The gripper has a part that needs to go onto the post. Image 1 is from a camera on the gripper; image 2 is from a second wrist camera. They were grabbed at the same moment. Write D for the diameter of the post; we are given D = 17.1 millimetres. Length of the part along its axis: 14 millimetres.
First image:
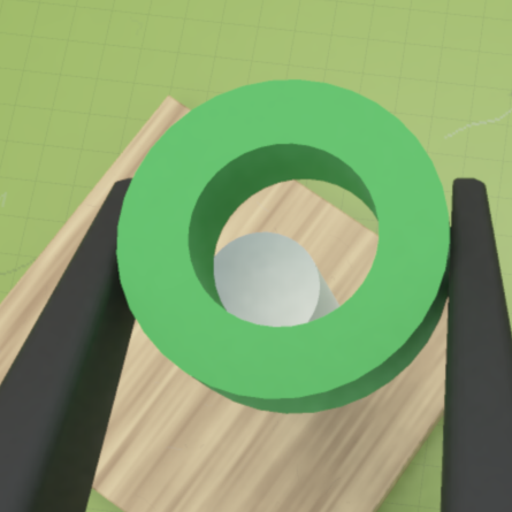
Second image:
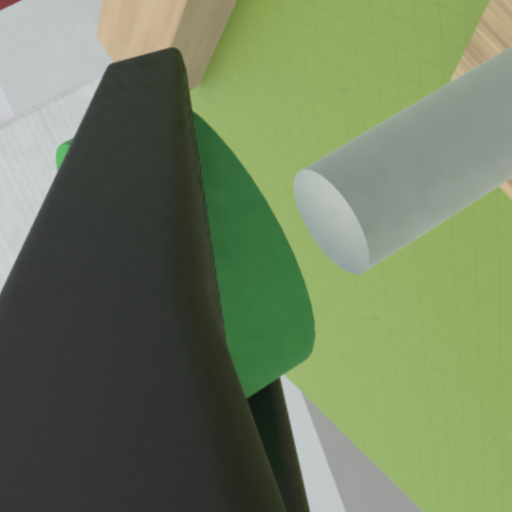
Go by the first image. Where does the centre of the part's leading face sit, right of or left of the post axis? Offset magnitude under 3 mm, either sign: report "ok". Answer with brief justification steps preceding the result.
Leading end at (301, 262), post at (260, 288)
Gap along the axis ≈ 15.8 mm
Pushed straight on, it lands at (317, 288)
Its miss has a component of 56.8 px right
Scale that way ≈ 6.87 px/mm
Offset = 56.8 / 6.87 = 8.3 mm
Answer: Right
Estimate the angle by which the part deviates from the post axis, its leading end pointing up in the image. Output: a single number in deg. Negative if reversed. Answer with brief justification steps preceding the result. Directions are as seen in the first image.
Leading end at (301, 262)
10 mm back along its center line: (288, 241)
If it were straight, that would be at (288, 242)
The difference has a component of 0.8 px up in the image
At about 7.76 px/mm, that's 0.8 / 7.76 = 0.1 mm
Its back end leans asin(0.1 / 10) = 1° that way, so its leading end points down in the image
Answer: -1
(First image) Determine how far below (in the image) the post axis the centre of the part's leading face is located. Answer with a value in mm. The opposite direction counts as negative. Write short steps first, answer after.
Leading end at (301, 262), post at (260, 288)
Gap along the axis ≈ 15.8 mm
Pushed straight on, it lands at (317, 288)
Its miss has a component of 0.2 px up in the image
Scale that way ≈ 6.71 px/mm
Offset = 0.2 / 6.71 = 0.0 mm
Answer: 0.0
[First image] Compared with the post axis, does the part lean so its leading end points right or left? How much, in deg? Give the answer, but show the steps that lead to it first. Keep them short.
Leading end at (301, 262)
10 mm back along its center line: (288, 241)
If it were straight, that would be at (288, 242)
The difference has a component of 0.1 px right
At about 8.02 px/mm, that's 0.1 / 8.02 = 0.0 mm
Its back end leans asin(0.0 / 10) = 0° that way
Answer: 0 degrees
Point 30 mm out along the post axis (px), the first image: (214, 234)
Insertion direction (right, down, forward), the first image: [0.00, 0.26, 0.97]
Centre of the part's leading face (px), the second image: (224, 230)
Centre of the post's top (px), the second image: (330, 222)
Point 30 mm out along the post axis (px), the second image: (153, 330)
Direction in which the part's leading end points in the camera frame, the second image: [0.83, -0.49, 0.26]
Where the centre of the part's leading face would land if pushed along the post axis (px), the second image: (318, 175)
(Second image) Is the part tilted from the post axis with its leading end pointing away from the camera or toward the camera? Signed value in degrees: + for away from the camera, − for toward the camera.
0
